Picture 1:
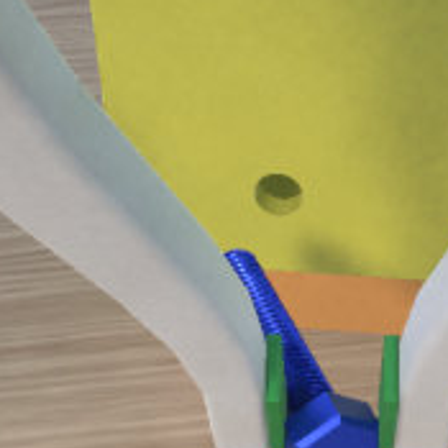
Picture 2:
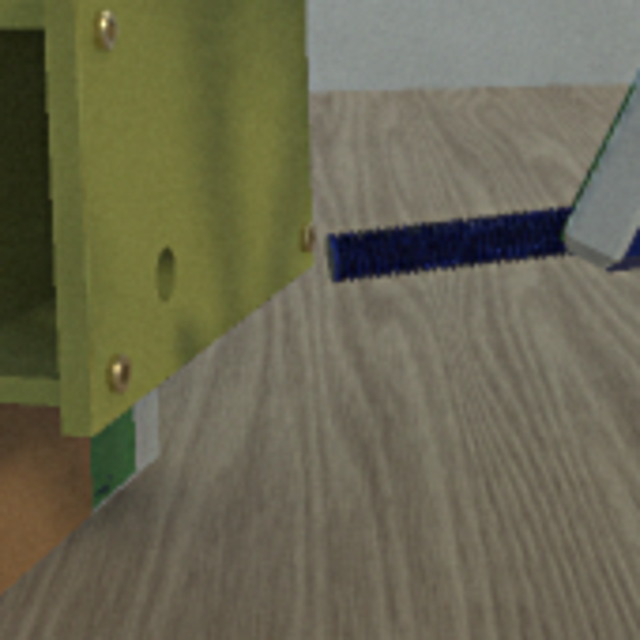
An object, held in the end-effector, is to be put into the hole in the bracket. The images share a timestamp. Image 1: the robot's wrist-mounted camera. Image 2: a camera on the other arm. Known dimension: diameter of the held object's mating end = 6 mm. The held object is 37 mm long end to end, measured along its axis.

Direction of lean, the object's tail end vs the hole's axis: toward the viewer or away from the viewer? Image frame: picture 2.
Away

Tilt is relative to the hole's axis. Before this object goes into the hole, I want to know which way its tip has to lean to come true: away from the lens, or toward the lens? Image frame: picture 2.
Away from the lens

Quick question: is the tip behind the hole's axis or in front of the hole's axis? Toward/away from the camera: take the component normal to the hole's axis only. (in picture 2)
In front

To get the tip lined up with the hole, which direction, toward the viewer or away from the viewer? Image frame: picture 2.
Away

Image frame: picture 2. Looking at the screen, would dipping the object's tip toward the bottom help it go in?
No
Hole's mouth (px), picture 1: (278, 194)
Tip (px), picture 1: (234, 269)
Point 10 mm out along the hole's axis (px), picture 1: (269, 239)
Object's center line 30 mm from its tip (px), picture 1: (318, 419)
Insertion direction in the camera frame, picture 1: [0.09, -0.75, 0.66]
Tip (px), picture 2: (330, 258)
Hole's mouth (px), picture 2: (166, 274)
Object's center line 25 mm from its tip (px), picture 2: (544, 233)
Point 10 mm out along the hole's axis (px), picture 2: (246, 278)
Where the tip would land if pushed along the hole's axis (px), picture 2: (156, 251)
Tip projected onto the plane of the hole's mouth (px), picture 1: (256, 171)
